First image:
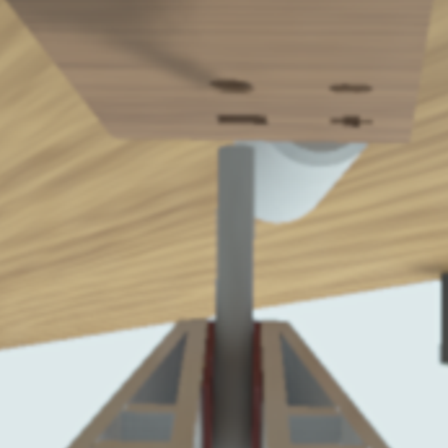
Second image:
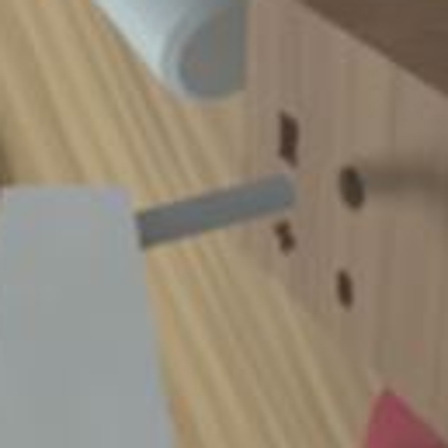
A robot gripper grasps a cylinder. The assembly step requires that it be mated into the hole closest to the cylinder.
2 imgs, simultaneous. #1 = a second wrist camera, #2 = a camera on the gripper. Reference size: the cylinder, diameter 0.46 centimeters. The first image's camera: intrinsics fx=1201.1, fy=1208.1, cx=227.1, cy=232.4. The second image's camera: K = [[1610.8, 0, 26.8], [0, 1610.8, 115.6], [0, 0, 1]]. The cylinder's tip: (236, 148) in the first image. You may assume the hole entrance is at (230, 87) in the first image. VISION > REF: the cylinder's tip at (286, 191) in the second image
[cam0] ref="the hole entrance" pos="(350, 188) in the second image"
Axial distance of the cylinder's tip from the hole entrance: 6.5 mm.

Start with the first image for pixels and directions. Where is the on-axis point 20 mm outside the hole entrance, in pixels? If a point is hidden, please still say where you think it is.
(222, 253)
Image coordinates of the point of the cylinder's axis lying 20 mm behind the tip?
(234, 314)
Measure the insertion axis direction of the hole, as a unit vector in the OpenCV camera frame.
[0.05, -0.98, 0.17]
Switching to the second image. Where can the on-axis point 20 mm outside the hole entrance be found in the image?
(202, 226)
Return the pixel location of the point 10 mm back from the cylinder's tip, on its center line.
(211, 211)
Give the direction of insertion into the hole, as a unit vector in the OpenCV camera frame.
[0.92, -0.21, 0.33]
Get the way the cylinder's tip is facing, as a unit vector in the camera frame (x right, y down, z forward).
[0.93, -0.22, 0.30]
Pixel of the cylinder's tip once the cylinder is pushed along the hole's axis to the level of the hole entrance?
(332, 179)
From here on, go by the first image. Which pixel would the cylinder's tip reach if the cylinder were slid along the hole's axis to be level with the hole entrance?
(239, 96)
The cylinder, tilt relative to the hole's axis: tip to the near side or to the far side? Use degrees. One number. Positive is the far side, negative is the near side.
-1
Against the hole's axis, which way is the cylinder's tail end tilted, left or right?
Right
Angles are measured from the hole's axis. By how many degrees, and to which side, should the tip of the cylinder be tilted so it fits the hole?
2° to the right
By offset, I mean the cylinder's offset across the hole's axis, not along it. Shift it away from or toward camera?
Toward
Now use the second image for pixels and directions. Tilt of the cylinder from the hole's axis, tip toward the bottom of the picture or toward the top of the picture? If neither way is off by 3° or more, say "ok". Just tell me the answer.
ok
